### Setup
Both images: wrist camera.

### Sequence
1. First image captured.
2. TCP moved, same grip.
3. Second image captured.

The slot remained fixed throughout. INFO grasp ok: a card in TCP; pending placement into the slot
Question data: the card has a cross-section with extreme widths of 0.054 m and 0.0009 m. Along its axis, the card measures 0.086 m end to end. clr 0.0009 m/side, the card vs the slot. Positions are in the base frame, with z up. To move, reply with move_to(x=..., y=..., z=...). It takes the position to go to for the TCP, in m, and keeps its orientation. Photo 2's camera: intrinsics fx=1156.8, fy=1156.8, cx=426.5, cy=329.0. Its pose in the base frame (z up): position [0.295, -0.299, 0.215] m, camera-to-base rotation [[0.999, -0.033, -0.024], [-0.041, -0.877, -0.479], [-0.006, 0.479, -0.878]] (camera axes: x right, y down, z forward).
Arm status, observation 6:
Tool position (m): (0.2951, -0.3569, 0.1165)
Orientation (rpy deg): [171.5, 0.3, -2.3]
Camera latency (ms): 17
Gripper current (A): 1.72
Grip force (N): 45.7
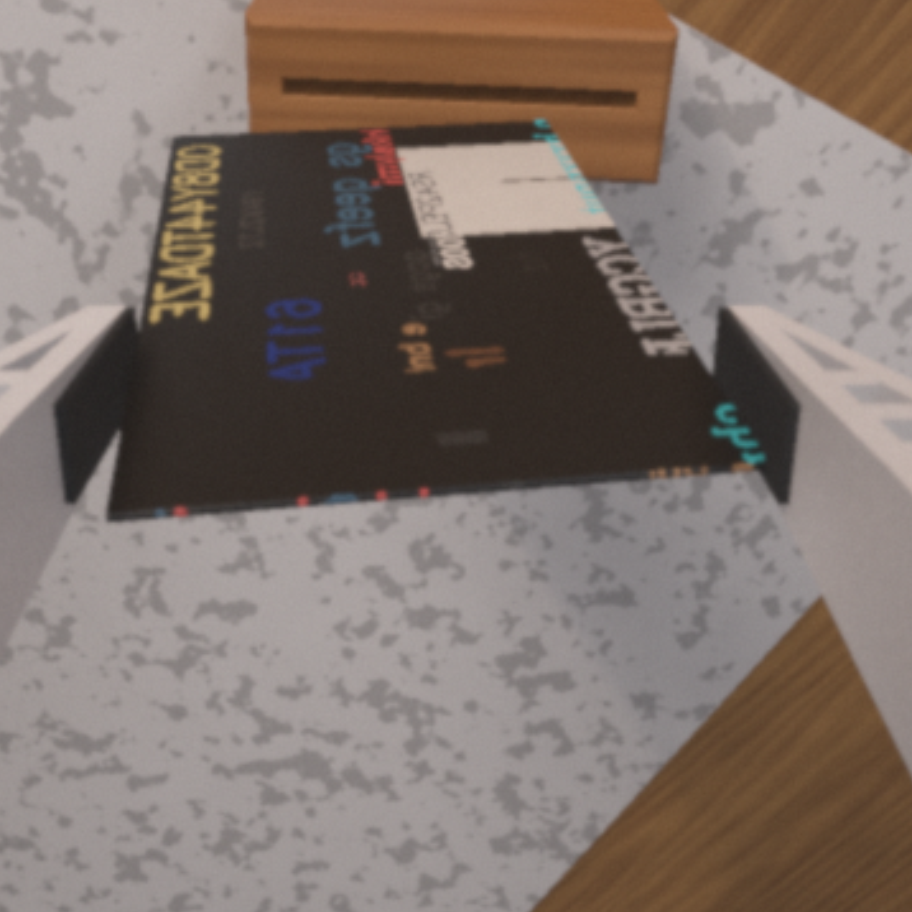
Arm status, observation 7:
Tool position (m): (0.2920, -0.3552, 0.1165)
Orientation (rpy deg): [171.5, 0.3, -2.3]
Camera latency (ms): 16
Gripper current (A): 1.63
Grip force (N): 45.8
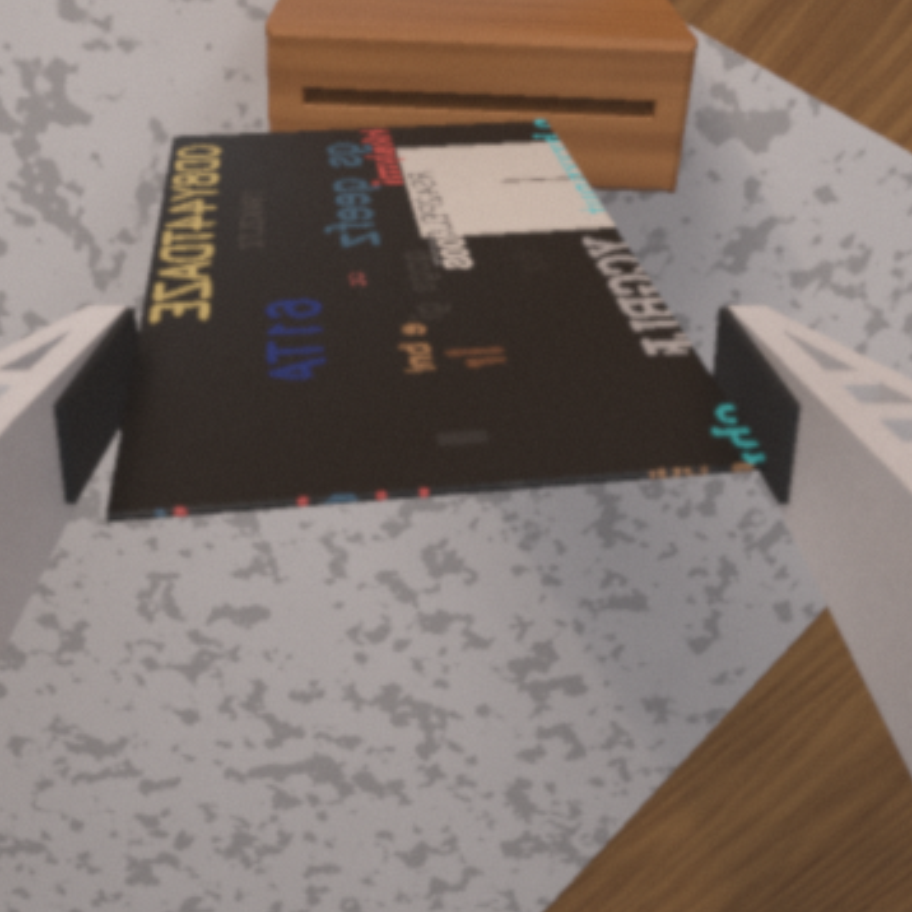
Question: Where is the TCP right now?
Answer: (0.2920, -0.3552, 0.1165)

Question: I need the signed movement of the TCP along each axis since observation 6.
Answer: (-0.0031, 0.0017, 0.0000)
